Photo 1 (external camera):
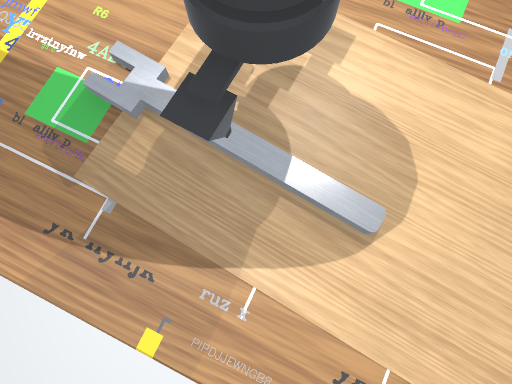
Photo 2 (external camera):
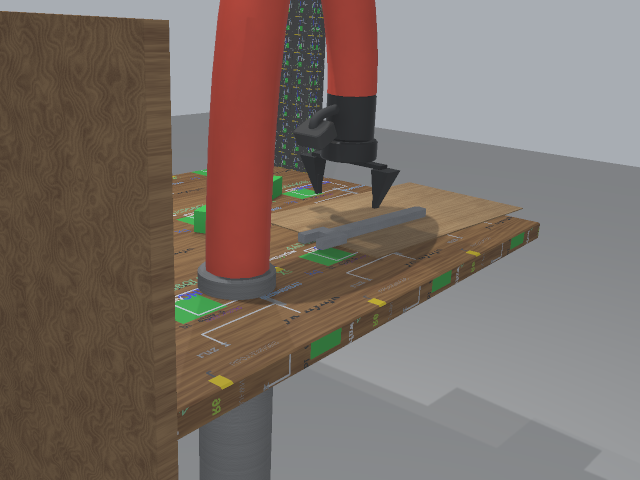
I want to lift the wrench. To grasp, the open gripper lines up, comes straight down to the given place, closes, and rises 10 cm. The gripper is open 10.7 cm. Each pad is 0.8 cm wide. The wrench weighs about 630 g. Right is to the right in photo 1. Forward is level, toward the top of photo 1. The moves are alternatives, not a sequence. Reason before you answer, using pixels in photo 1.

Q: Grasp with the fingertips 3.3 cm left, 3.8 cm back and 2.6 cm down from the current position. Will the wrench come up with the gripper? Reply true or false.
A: Open fingertips: (183, 188) and (252, 78)
Their height above the table: 0.9 cm
Way in: clear.
The fingers overlap it by 0.4 cm from their tips.
Width at the pads: 2.1 cm
Once gripped, the pads press on it head-on.
Weight: about 630 g
Center of mass: (219, 132), 0.1 cm horizontally from the middle of where it's gripped
The pads can hold that.
Answer: true

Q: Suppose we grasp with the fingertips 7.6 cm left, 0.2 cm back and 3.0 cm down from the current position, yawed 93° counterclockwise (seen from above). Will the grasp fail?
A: Open fingertips: (115, 68) and (227, 118)
Their height above the table: 0.5 cm
Way in: a finger hits the wrench at (224, 120).
Answer: Yes

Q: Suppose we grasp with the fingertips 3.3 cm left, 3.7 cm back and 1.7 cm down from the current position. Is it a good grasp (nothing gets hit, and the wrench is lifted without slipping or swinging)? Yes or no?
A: Open fingertips: (181, 184) and (252, 72)
Their height above the table: 1.7 cm
Way in: clear.
Between the pads: nothing. They close 0.5 cm short of it.
Answer: No

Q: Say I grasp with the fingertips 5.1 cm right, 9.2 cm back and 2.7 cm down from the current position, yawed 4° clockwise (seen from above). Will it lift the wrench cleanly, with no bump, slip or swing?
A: Open fingertips: (291, 258) and (363, 142)
Their height above the table: 0.7 cm
Way in: clear.
The fingers overlap it by 0.5 cm from their tips.
Width at the pads: 2.1 cm
Once gripped, the pads press on it head-on.
Weight: about 630 g
Center of mass: (219, 132), 10.1 cm horizontally from the middle of where it's gripped
That's more twist than the pads can resist.
Answer: No.

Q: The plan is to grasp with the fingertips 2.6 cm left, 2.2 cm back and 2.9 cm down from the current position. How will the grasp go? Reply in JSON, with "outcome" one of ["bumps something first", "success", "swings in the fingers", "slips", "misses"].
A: Open fingertips: (194, 170) and (260, 64)
Their height above the table: 0.6 cm
Way in: clear.
The fingers overlap it by 0.7 cm from their tips.
Width at the pads: 2.1 cm
Once gripped, the pads press on it head-on.
Weight: about 630 g
Center of mass: (219, 132), 0.1 cm horizontally from the middle of where it's gripped
The pads can hold that.
Answer: {"outcome": "success"}
